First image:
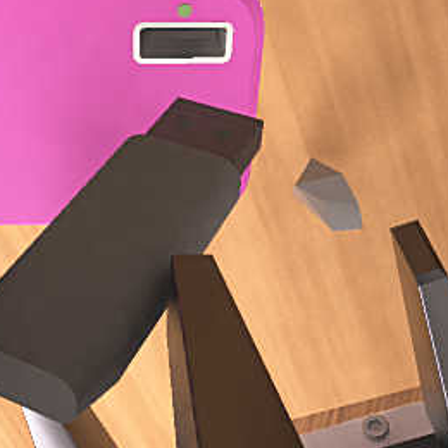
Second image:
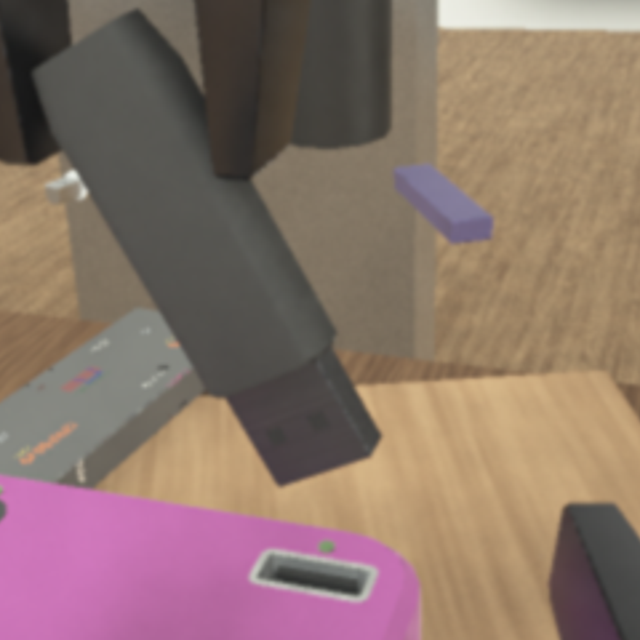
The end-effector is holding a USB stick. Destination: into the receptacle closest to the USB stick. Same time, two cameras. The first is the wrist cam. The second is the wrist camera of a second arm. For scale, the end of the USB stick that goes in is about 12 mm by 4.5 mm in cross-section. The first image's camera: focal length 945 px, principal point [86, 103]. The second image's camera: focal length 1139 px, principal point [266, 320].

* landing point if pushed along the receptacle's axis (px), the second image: [334, 593]
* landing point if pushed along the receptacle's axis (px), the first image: [204, 58]
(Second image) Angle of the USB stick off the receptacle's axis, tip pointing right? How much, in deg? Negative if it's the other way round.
27
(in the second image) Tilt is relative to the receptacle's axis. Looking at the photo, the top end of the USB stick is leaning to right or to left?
left
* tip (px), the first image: [218, 121]
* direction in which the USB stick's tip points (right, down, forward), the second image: [0.49, 0.85, 0.21]
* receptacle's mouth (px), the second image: [313, 574]
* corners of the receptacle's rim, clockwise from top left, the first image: [139, 27], [227, 27], [224, 57], [139, 58]
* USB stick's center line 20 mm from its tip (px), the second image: [236, 302]
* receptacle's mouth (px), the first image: [182, 42]
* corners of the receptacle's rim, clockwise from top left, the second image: [269, 553], [371, 571], [360, 597], [255, 578]
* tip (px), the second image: [330, 463]
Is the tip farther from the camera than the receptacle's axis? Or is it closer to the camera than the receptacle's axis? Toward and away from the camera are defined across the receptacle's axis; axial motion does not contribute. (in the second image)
closer
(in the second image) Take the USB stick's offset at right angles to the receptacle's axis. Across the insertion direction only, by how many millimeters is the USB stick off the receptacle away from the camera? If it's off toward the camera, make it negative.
-3 mm
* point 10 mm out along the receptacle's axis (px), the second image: [310, 502]
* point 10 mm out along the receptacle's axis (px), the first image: [189, 77]
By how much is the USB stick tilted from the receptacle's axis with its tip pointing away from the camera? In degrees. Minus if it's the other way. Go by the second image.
-10
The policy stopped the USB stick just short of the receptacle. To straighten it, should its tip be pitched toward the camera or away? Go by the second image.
Its tip should be pitched away from the camera.
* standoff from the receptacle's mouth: 17 mm
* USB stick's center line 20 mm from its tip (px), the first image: [154, 204]
